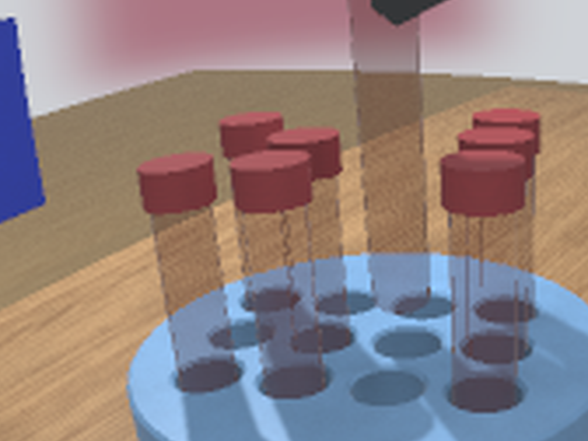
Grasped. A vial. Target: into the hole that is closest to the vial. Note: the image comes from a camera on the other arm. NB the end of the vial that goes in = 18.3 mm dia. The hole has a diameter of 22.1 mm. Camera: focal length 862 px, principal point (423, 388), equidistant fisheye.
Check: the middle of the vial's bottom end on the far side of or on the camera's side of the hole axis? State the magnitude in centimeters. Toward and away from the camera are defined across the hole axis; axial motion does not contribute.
Hard to tell from this view: somewhere between 0.30 cm to the camera's side and 0.80 cm to the far side. A closer look or another angle would help.
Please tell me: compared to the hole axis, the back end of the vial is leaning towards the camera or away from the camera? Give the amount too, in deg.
10.1 degrees towards
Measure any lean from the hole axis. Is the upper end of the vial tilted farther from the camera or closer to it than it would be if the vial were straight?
closer
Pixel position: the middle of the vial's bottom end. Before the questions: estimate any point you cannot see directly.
(401, 299)
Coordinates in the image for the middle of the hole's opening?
(407, 341)
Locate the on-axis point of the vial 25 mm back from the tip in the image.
(396, 230)
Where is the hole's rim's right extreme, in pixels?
(441, 339)
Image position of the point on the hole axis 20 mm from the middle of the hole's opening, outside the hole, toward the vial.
(404, 283)
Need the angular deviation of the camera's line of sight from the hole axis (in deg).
63.7
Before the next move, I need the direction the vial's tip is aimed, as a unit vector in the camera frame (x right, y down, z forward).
[0.04, 0.77, 0.64]
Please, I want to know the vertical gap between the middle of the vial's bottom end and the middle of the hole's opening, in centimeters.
1.36
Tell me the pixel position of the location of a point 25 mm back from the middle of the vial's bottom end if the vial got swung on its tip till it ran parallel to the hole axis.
(397, 225)
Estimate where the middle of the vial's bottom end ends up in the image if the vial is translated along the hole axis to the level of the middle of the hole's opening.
(403, 338)
